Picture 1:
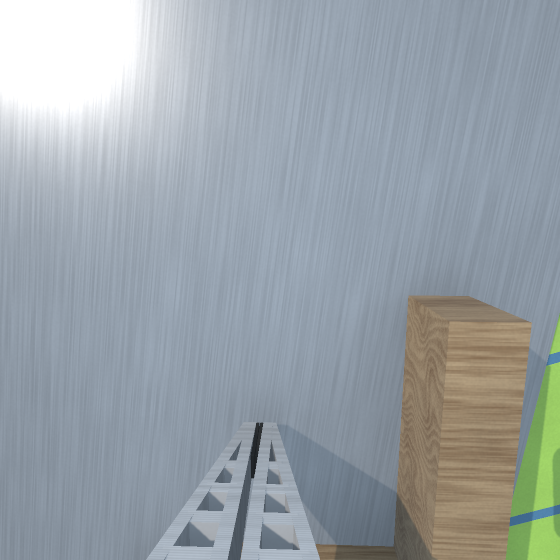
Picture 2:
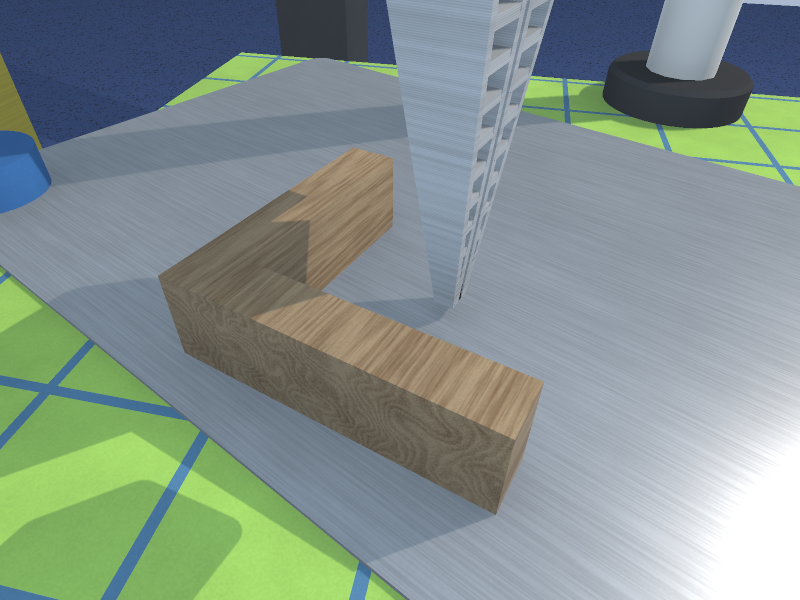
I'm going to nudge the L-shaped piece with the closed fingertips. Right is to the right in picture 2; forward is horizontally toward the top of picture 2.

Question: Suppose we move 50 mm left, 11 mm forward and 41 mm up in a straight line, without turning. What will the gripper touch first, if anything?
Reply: Nothing
